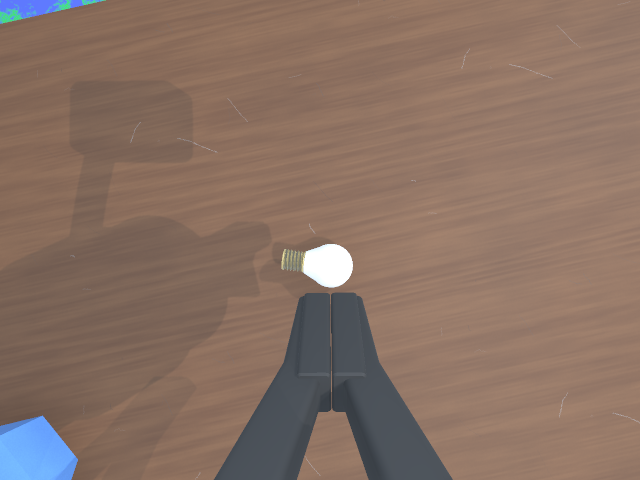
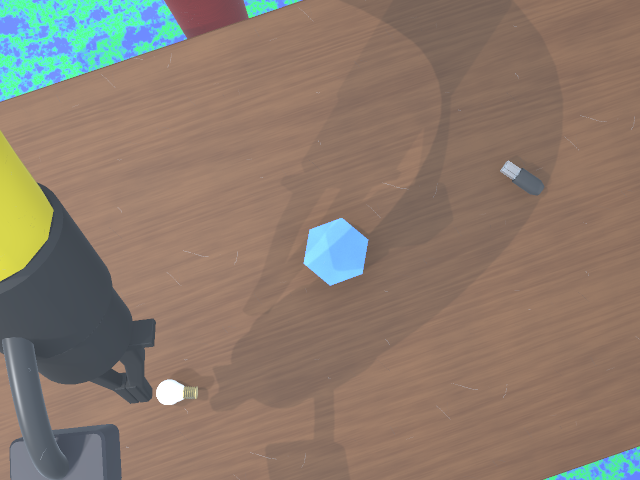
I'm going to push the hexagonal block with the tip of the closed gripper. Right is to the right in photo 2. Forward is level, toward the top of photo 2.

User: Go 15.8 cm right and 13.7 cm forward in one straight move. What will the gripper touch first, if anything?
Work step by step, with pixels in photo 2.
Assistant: Path of the gripper's tip: [140, 394] to [336, 224]
Height above the table: 9.5 cm to 9.5 cm
Nothing is in the way.
Answer: Nothing
